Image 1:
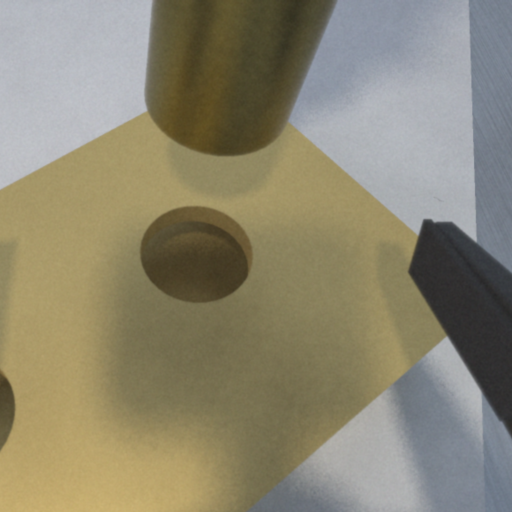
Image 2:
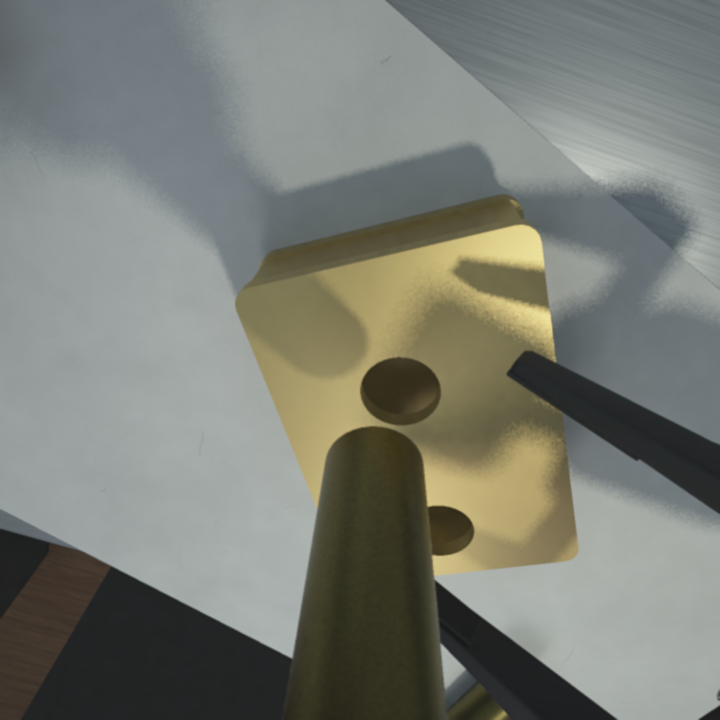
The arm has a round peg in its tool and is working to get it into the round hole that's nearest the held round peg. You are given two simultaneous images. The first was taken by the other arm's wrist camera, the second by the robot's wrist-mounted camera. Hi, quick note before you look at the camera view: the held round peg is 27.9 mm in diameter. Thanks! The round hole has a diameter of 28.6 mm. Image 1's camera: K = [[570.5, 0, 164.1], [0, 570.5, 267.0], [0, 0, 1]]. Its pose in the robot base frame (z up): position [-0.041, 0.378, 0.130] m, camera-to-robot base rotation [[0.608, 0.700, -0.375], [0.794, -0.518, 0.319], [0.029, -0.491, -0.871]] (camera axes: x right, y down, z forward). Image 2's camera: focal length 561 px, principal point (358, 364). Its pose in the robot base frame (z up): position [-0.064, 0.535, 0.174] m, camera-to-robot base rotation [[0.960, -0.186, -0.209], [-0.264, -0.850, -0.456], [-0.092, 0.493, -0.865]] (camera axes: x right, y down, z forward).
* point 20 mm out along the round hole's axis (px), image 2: (398, 425)
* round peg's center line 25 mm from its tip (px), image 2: (371, 531)
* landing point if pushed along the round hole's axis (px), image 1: (198, 229)
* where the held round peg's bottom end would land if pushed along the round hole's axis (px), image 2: (383, 383)
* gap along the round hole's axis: 45.2 mm
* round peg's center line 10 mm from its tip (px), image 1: (227, 56)
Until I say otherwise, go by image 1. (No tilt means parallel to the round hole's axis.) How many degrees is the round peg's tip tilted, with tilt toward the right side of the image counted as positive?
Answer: -4°
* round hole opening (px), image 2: (400, 392)
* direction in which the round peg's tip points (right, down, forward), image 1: [-0.10, 0.47, 0.88]
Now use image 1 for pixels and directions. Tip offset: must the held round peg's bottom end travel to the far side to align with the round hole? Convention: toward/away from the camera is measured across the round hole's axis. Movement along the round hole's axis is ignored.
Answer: no
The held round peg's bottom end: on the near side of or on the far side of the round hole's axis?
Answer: far side
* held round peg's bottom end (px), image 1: (217, 98)
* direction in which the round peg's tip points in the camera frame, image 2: [0.05, -0.45, 0.89]
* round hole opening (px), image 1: (196, 252)
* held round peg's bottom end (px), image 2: (374, 467)
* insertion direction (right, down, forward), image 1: [-0.03, 0.49, 0.87]
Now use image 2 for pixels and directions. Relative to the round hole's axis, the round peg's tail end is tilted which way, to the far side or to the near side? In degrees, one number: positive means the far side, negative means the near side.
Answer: -3
